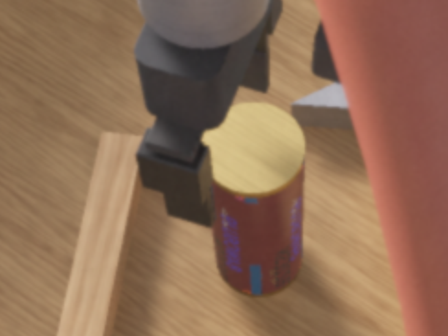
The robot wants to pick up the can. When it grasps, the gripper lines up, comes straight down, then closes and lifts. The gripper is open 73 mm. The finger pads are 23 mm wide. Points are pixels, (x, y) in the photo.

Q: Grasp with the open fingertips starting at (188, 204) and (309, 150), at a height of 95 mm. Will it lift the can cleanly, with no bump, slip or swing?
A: Yes
